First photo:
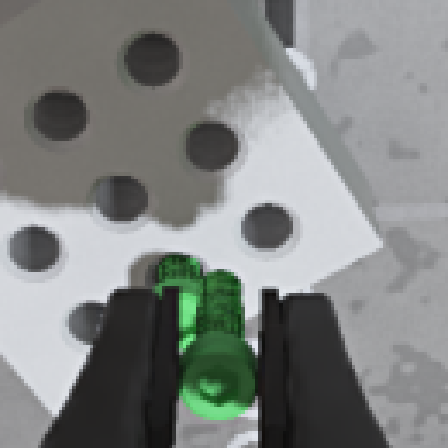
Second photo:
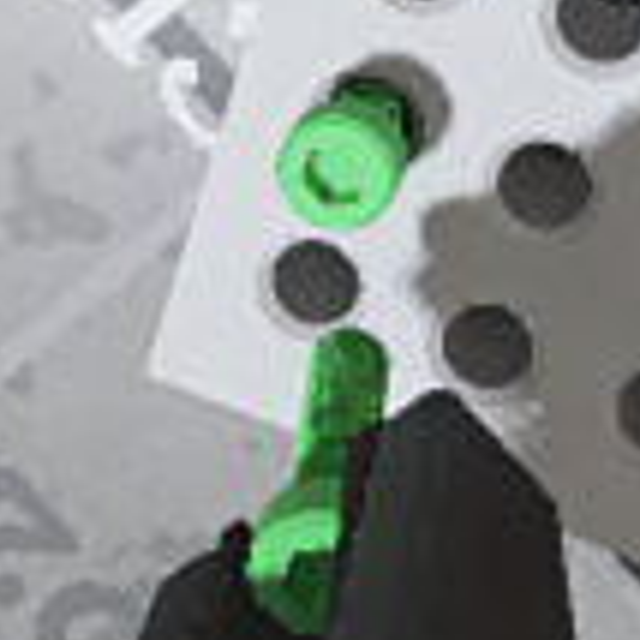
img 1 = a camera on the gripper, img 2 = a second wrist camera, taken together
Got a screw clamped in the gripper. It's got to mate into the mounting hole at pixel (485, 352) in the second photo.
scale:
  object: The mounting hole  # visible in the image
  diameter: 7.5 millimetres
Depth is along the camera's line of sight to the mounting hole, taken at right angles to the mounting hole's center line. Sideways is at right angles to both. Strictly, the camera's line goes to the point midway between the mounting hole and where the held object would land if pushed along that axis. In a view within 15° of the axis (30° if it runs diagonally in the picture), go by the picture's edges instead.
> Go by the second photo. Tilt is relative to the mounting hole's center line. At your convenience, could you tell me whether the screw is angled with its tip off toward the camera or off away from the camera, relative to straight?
Toward
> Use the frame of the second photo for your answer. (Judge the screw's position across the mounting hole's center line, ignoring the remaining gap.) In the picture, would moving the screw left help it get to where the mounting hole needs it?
No
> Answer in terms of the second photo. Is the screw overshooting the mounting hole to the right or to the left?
left
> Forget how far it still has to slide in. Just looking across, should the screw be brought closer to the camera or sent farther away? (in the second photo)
farther away
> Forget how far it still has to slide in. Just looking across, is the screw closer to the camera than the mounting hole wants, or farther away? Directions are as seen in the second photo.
closer
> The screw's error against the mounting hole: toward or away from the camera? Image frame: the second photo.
Toward
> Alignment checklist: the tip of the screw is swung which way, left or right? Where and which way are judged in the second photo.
left
